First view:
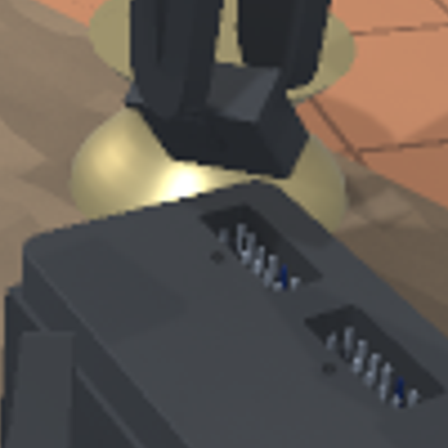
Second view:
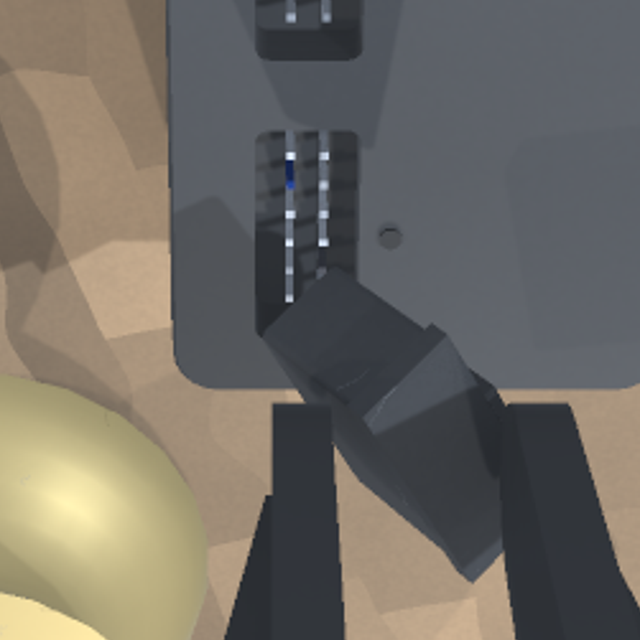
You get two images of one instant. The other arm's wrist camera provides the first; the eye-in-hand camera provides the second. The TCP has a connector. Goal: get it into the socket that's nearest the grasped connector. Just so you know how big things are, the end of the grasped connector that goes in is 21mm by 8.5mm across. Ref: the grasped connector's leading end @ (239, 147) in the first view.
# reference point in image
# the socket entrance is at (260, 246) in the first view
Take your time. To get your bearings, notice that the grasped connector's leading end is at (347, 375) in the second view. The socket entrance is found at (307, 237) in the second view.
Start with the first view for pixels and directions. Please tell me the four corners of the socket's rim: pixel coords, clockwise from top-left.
(195, 216), (247, 202), (327, 277), (274, 293)

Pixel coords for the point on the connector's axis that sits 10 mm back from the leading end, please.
(213, 106)

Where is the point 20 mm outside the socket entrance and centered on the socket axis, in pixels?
(272, 129)

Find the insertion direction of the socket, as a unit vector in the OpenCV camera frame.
[-0.06, 0.92, 0.40]

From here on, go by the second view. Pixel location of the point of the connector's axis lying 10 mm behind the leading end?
(421, 433)

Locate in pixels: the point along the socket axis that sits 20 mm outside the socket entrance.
(312, 370)

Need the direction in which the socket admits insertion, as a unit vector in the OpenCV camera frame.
[0.00, -0.40, 0.92]

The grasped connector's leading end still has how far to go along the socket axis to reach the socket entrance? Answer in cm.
1.6 cm

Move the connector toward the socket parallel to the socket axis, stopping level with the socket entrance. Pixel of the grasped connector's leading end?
(340, 271)

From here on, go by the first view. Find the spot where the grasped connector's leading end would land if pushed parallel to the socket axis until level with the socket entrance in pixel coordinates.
(230, 238)

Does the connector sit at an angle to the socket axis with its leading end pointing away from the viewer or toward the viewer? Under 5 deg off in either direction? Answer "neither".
away

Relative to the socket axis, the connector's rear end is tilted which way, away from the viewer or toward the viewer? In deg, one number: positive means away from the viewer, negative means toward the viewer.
-24

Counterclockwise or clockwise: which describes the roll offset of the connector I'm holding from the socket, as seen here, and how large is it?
Counterclockwise, 29°.

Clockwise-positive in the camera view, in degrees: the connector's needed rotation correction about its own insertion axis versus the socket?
29°

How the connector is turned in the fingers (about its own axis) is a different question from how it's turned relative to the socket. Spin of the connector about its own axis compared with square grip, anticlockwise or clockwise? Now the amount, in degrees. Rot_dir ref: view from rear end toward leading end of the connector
30 deg anticlockwise

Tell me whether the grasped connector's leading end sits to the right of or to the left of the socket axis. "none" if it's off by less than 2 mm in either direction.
left

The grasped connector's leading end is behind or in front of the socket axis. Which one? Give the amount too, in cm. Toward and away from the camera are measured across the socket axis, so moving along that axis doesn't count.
0.1 cm behind

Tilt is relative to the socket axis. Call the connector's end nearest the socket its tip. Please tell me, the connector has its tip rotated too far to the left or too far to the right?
Too far to the right.

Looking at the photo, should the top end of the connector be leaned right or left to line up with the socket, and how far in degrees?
Right, 25°

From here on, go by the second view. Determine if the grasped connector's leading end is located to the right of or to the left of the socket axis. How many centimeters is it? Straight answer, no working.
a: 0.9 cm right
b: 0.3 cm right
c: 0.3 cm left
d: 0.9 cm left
b
